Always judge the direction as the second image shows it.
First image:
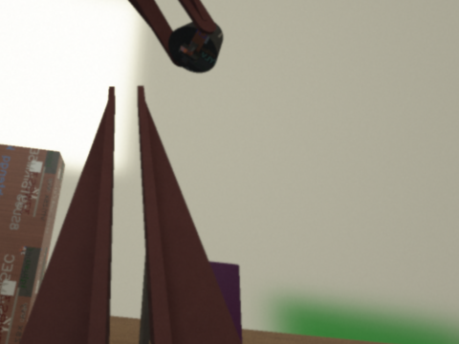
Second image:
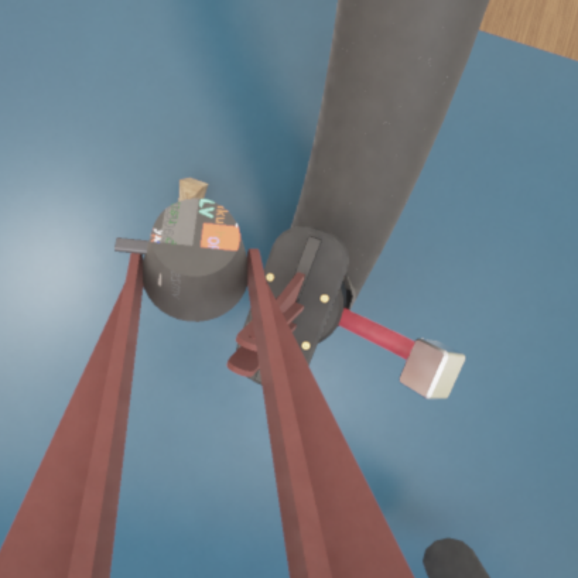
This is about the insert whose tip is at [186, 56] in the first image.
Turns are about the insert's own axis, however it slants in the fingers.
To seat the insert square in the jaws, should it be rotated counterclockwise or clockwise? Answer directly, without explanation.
counterclockwise
